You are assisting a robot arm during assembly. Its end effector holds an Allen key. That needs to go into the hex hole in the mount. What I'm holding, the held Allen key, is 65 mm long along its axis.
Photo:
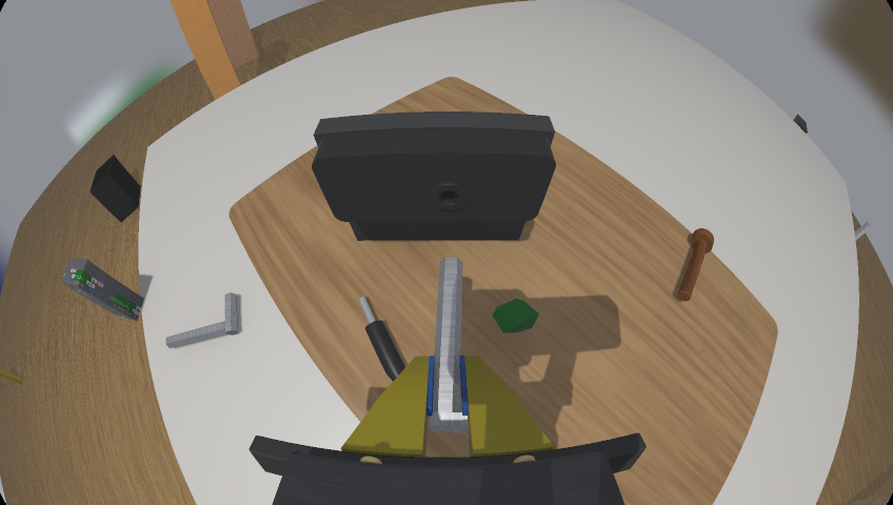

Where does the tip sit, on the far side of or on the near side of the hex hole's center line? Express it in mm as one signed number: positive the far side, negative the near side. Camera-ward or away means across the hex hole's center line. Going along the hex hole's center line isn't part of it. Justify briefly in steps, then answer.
Tip at (451, 261), hex hole at (448, 197)
Gap along the axis ≈ 28.4 mm
Pushed straight in, it lands at (450, 205)
Its miss has a component of 7.2 px to the far side
Scale that way ≈ 1.42 px/mm
Offset = 7.2 / 1.42 = 5.1 mm
Answer: 5.1

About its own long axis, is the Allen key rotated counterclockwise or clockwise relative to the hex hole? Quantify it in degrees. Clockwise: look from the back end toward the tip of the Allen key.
0°

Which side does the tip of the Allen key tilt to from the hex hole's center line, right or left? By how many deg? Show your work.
Tip at (451, 261)
50 mm back along its center line: (445, 389)
If it were straight, that would be at (452, 389)
The difference has a component of 6.1 px left
At about 2.94 px/mm, that's 6.1 / 2.94 = 2.1 mm
Its back end leans asin(2.1 / 50) = 2° that way, so its tip points right
Answer: Right, 2°

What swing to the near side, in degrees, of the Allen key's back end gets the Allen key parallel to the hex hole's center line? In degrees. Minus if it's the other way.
-1

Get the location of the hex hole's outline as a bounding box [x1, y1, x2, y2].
[438, 191, 459, 203]

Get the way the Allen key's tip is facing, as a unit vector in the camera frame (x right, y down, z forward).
[0.04, -0.86, 0.52]

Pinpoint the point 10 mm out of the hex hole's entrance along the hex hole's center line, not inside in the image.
(448, 216)

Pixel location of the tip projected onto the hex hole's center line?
(449, 255)
